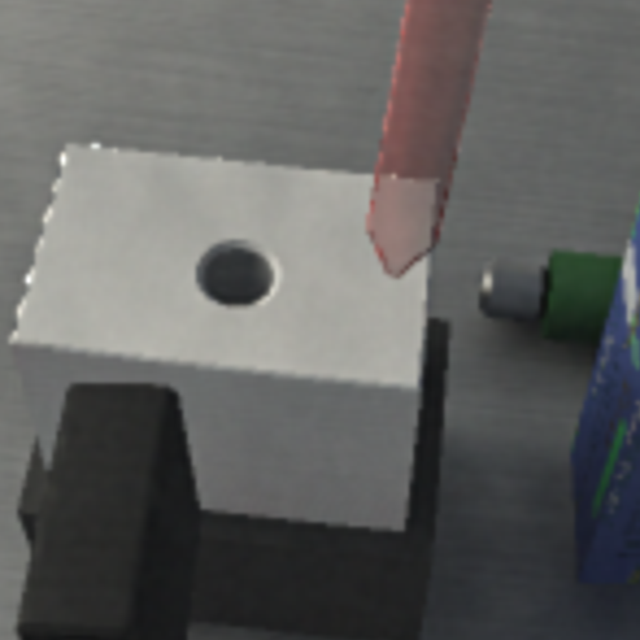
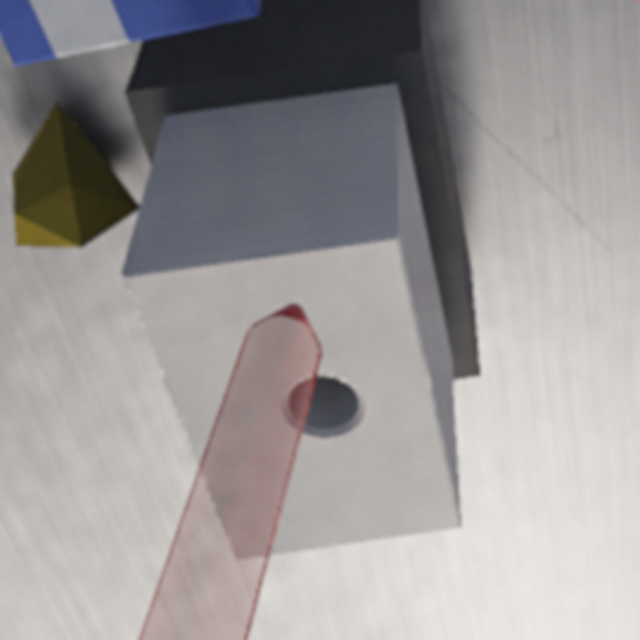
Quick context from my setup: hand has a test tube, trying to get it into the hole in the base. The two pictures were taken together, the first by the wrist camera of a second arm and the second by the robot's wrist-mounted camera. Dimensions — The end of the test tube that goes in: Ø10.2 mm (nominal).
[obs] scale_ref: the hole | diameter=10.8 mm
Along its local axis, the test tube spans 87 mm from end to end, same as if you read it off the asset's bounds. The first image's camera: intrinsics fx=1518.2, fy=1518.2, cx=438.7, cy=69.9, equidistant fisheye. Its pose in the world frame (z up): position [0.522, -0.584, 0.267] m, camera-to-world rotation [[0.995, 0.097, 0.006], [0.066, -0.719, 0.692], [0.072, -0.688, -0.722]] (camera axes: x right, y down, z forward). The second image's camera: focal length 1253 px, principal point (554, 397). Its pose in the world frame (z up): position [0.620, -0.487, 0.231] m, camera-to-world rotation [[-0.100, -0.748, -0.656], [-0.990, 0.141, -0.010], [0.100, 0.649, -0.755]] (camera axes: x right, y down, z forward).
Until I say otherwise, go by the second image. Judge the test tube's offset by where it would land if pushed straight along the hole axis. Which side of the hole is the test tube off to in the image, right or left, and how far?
Left, 5.2 mm
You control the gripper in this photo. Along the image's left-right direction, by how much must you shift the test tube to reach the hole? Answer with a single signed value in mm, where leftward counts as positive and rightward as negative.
-5.2 mm
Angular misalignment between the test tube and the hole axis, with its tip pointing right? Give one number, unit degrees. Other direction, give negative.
+6
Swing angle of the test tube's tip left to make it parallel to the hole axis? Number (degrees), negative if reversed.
+6
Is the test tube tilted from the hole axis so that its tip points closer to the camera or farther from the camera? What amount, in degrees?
farther, 3°
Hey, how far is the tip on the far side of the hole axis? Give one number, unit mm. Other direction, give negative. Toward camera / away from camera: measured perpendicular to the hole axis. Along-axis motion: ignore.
-22.6
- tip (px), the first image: (394, 271)
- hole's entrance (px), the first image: (238, 273)
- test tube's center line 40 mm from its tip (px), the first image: (436, 64)
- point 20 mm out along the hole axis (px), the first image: (233, 188)
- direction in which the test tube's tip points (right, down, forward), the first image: [-0.15, 0.74, 0.65]
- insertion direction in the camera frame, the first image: [-0.07, 0.69, 0.72]
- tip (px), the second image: (294, 310)
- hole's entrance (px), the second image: (323, 407)
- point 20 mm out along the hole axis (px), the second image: (318, 500)
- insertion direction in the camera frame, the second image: [-0.10, -0.65, 0.75]
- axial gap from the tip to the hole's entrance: 6.4 mm
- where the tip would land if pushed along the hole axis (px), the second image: (297, 283)
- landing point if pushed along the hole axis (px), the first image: (392, 297)
